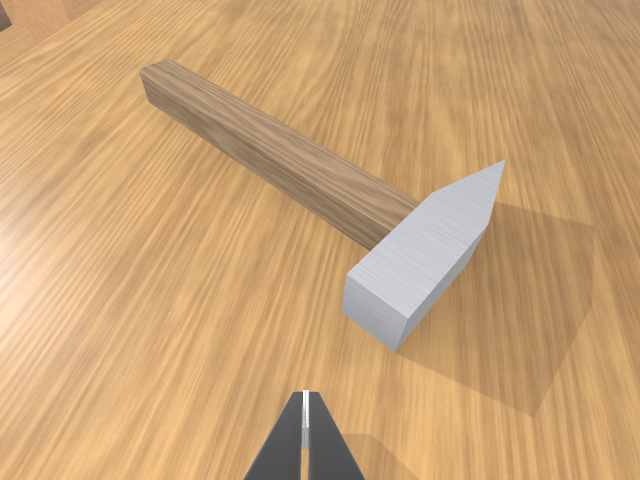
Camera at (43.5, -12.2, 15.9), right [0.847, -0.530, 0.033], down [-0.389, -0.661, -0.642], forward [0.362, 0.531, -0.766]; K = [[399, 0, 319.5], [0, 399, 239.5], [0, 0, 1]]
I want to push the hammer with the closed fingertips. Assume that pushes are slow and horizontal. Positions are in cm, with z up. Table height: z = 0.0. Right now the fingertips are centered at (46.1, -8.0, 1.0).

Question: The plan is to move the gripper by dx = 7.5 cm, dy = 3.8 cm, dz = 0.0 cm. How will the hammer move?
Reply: It slides along with almost no turn.

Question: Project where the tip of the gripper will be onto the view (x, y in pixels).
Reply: (398, 249)

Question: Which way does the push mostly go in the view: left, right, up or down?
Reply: up

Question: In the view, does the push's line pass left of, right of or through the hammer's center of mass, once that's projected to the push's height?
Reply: Through it
